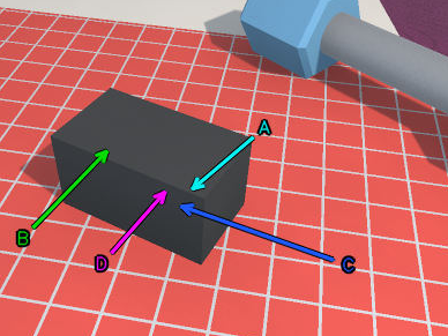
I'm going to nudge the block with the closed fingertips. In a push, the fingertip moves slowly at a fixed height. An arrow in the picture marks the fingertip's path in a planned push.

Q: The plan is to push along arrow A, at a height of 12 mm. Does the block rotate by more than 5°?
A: Yes.
